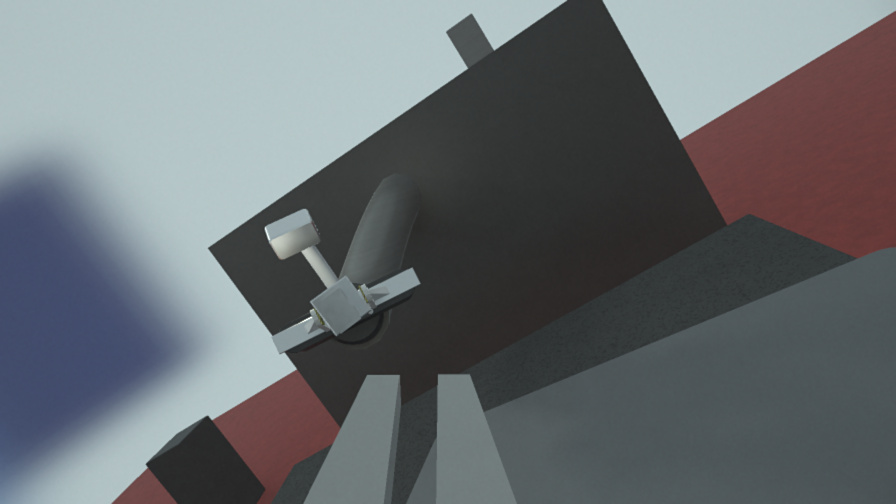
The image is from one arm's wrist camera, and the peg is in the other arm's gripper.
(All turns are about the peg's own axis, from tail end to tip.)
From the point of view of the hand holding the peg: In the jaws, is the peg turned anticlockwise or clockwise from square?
clockwise
